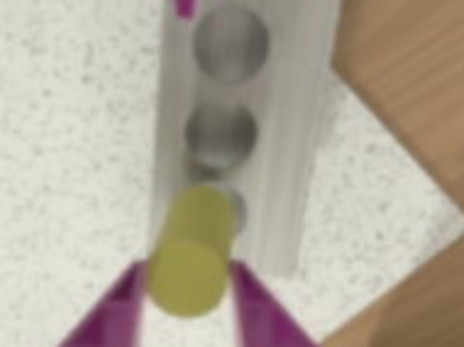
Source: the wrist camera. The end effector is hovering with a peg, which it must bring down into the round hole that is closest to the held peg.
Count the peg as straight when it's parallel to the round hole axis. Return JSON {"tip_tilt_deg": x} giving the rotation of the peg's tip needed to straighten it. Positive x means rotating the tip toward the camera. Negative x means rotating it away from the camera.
{"tip_tilt_deg": 6}

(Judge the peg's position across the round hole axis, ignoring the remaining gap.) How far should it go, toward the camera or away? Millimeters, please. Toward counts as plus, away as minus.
-2 mm

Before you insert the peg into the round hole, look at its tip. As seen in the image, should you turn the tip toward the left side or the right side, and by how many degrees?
The left side, 4 degrees

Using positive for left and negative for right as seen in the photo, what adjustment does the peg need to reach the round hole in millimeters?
-3 mm
